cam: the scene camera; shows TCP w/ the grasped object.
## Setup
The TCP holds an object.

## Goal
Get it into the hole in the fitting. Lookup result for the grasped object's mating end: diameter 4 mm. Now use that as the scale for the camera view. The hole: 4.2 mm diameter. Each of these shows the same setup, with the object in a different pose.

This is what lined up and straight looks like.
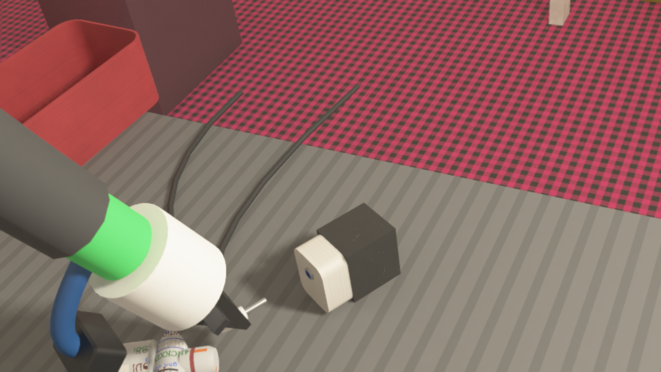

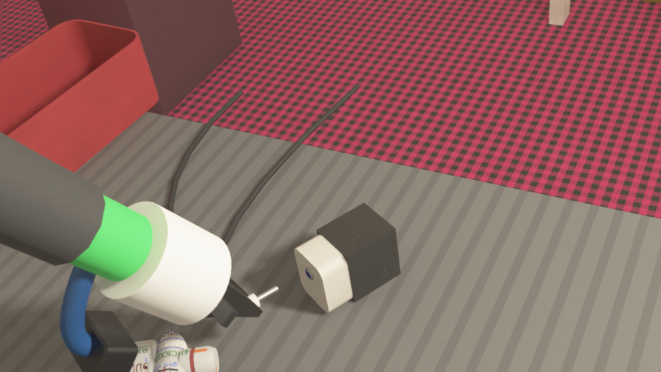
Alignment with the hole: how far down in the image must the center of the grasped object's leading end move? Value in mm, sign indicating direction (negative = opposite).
3
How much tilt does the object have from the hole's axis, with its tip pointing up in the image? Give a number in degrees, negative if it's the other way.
-1
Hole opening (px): (308, 274)
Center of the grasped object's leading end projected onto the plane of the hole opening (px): (306, 270)

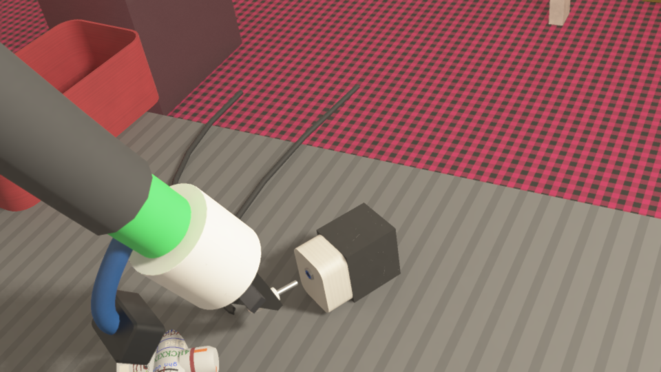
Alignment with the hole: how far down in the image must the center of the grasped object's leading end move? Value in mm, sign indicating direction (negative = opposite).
-1
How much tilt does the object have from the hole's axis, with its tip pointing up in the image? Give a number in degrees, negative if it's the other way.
-2
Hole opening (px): (308, 274)
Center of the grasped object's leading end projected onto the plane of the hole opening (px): (308, 275)

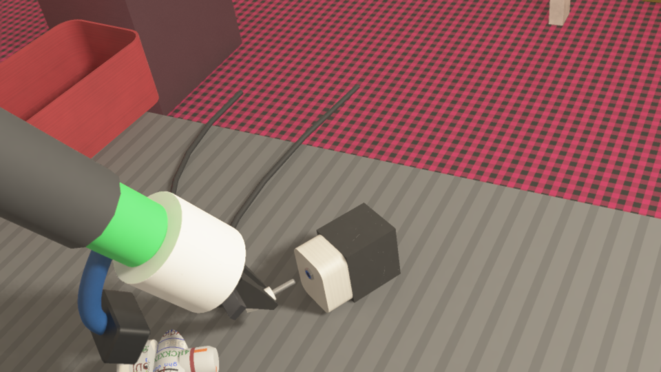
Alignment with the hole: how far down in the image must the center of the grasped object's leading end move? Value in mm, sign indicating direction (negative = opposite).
1
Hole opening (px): (308, 274)
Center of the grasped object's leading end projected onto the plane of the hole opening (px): (306, 273)
